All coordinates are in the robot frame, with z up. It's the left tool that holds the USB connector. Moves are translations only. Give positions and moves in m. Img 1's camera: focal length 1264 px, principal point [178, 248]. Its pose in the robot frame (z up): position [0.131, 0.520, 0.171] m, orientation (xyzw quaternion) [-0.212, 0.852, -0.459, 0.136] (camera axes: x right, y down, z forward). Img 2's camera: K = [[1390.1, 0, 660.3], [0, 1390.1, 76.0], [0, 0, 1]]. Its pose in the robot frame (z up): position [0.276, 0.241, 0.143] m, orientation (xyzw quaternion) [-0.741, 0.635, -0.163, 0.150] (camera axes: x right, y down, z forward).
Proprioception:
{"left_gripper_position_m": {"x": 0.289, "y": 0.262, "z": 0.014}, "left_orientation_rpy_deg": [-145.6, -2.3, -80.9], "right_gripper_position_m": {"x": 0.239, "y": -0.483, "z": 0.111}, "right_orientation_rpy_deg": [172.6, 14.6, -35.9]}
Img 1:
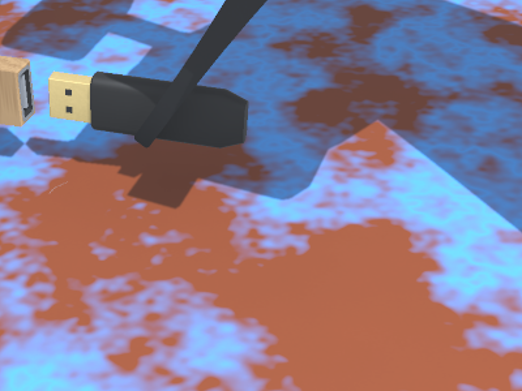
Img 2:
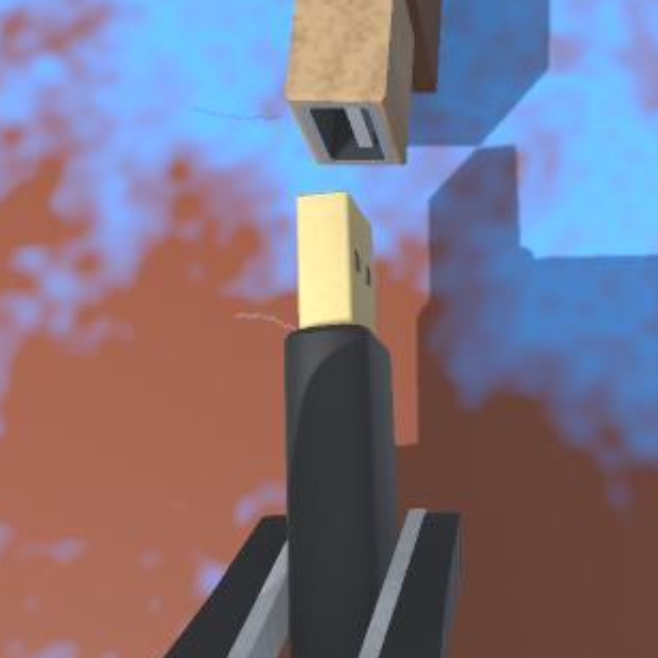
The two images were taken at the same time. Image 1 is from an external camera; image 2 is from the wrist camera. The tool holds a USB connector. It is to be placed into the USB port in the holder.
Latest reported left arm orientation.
[-145.6, -2.3, -80.9]
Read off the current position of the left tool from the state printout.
{"x": 0.289, "y": 0.262, "z": 0.014}
